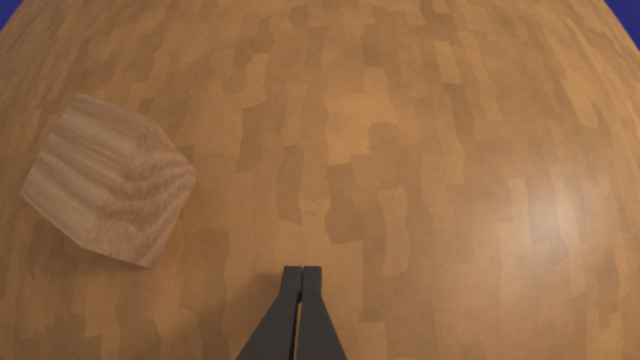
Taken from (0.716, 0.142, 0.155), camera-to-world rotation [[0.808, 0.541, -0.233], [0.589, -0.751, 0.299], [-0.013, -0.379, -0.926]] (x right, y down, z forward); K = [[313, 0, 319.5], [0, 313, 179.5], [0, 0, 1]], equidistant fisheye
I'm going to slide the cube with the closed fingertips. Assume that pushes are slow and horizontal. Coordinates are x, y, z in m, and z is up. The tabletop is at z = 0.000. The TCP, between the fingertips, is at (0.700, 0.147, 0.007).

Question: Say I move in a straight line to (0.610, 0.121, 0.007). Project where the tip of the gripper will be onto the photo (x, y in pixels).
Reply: (146, 206)

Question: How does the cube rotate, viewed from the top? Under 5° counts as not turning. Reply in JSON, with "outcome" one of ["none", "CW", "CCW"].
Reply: {"outcome": "none"}
